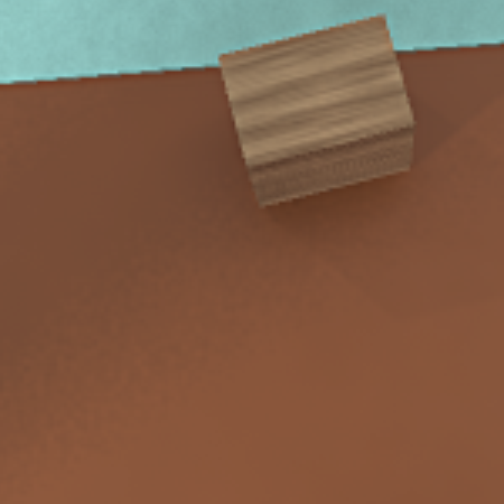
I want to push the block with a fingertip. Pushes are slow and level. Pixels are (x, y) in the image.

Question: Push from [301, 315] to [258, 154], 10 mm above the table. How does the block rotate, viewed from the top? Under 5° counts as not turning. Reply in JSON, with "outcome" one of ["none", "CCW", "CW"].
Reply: {"outcome": "CW"}

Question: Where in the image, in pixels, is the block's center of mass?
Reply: [319, 115]

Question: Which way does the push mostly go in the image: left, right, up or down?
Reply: up
